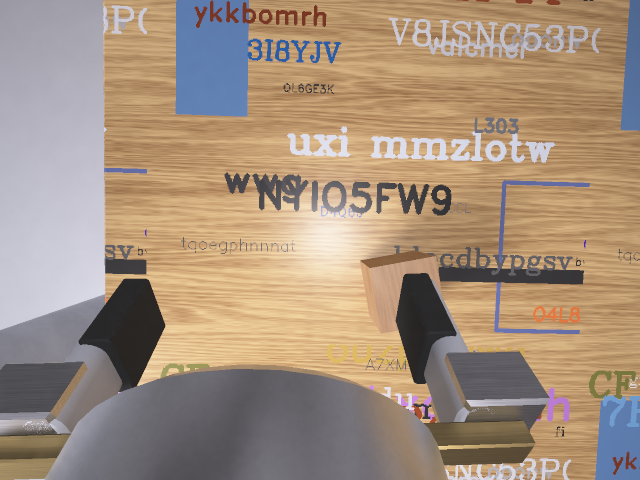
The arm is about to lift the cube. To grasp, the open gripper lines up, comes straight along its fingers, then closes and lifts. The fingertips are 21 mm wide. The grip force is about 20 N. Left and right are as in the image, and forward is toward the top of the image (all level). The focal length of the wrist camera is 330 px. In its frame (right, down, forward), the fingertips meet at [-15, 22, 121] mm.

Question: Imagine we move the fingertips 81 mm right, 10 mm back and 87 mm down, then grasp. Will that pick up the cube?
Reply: Yes.
